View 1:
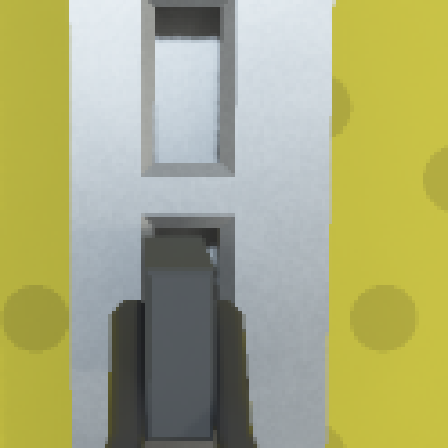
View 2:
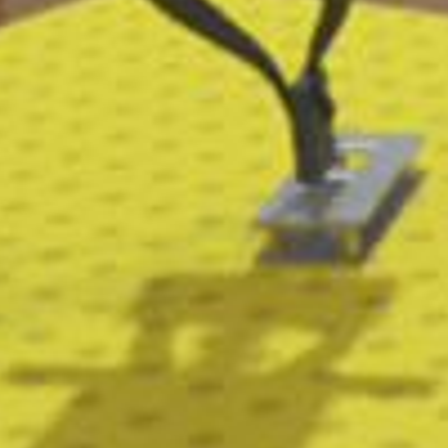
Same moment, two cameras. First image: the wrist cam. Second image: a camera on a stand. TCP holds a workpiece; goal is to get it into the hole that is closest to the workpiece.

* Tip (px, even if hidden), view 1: [171, 307]
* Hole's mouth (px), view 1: [187, 303]
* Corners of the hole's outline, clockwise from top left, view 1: [154, 228], [220, 228], [219, 378], [154, 378]
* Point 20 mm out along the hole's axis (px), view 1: [194, 327]
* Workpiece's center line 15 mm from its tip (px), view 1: [175, 332]
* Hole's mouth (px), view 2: [325, 187]
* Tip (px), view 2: [317, 173]
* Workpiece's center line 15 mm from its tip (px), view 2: [311, 122]
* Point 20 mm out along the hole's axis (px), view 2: [318, 118]
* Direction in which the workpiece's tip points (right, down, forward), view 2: [0.10, 0.90, 0.43]
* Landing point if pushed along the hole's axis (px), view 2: [318, 187]
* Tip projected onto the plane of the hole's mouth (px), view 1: [170, 303]

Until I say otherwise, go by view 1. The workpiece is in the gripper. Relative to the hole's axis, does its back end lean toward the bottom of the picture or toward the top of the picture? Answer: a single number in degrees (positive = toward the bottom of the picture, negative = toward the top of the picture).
3

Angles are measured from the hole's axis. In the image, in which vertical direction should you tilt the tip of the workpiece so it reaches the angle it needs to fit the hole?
Down

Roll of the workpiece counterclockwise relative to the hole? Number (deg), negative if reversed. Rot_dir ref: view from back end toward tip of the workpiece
0

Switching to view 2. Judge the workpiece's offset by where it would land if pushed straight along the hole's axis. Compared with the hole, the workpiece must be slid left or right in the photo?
Right

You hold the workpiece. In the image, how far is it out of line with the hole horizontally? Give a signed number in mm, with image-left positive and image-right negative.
+2 mm

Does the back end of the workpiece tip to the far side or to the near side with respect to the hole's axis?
Near side

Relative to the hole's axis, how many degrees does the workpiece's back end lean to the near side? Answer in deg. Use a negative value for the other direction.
2
